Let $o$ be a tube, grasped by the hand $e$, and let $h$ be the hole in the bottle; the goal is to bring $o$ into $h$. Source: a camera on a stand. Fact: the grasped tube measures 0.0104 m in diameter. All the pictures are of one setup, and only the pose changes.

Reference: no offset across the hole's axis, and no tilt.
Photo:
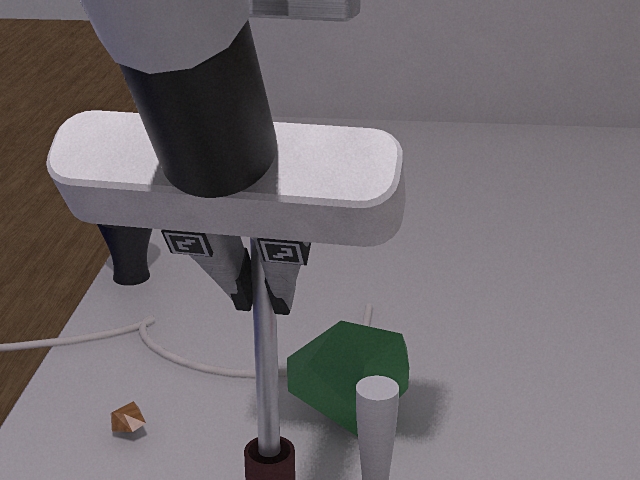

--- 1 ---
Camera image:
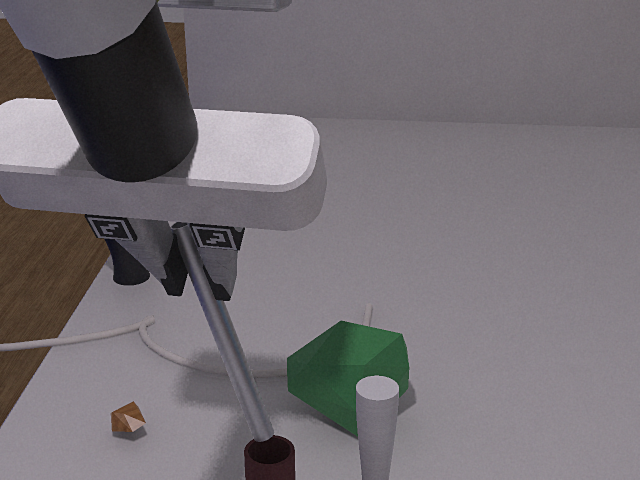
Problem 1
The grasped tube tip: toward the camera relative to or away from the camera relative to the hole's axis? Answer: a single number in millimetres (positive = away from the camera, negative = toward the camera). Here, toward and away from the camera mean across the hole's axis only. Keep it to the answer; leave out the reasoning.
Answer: 5.0
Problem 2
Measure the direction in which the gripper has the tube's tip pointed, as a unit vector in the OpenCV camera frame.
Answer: [0.30, 0.88, 0.37]

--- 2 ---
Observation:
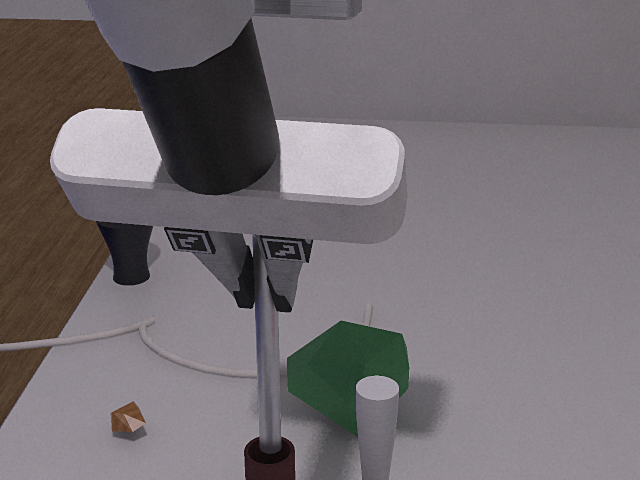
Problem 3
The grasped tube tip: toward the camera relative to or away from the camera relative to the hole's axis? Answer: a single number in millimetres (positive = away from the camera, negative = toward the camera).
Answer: 2.5
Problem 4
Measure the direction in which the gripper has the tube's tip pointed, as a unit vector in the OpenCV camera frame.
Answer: [0.00, 0.89, 0.45]

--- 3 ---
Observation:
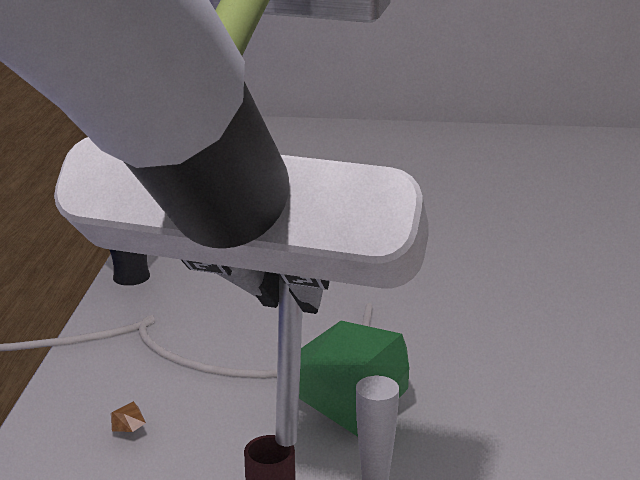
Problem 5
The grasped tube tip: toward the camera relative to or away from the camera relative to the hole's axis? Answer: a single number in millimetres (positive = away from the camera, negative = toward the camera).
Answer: -1.1
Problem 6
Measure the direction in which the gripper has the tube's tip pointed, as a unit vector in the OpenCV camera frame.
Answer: [-0.04, 0.85, 0.53]

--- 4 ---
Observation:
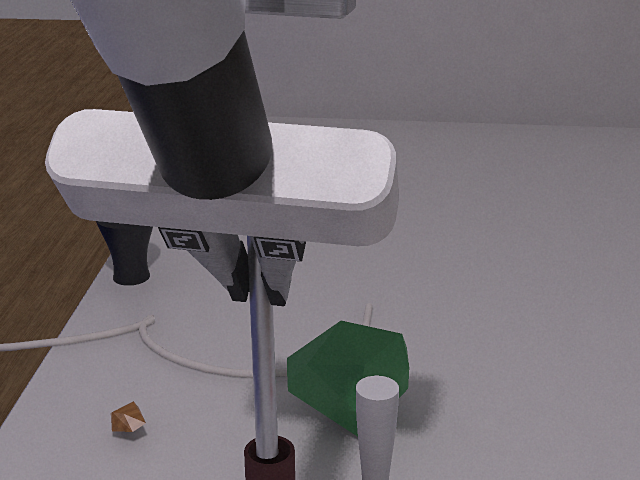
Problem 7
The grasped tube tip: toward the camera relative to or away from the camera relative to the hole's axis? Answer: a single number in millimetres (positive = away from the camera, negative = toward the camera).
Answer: -3.7
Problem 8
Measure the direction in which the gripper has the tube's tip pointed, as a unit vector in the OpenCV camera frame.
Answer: [0.02, 0.95, 0.31]

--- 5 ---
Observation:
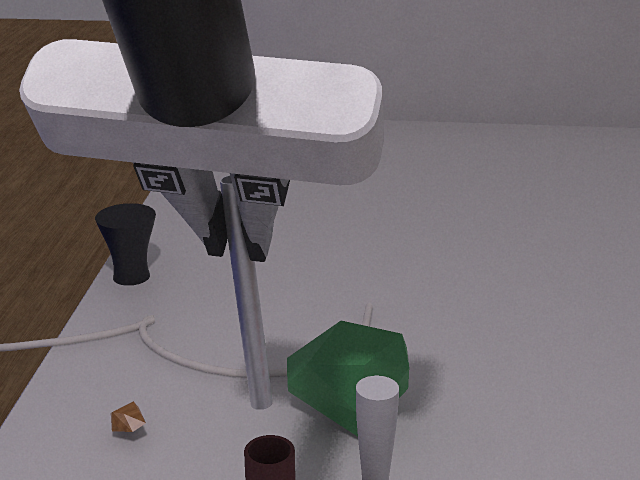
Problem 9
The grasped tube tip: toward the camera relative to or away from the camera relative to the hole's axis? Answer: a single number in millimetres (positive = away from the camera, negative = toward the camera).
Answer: 4.5
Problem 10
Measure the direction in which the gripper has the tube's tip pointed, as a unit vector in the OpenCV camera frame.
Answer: [0.09, 0.90, 0.43]

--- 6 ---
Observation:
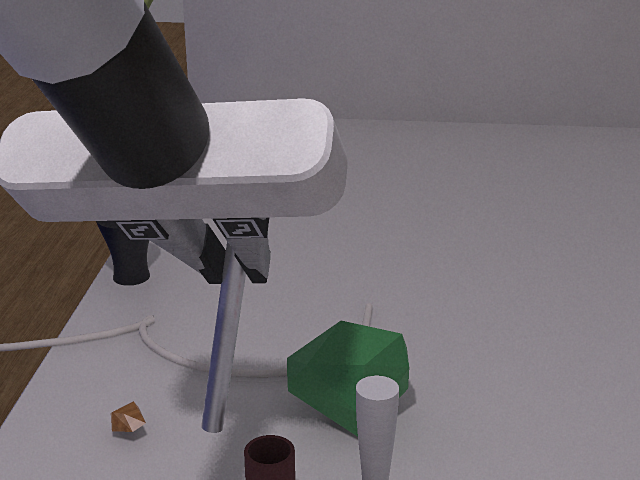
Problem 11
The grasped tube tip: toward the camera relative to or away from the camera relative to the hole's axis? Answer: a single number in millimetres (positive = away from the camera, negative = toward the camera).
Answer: 7.4
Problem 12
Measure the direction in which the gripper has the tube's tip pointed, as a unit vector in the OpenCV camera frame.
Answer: [-0.16, 0.92, 0.36]

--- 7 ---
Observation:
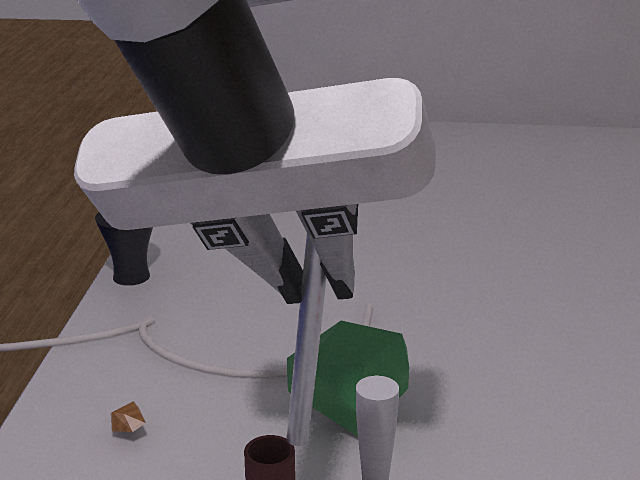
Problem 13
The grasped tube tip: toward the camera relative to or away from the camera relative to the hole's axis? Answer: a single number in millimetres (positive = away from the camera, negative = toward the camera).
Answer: -2.9
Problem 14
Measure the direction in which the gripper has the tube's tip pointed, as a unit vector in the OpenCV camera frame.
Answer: [-0.09, 0.88, 0.47]
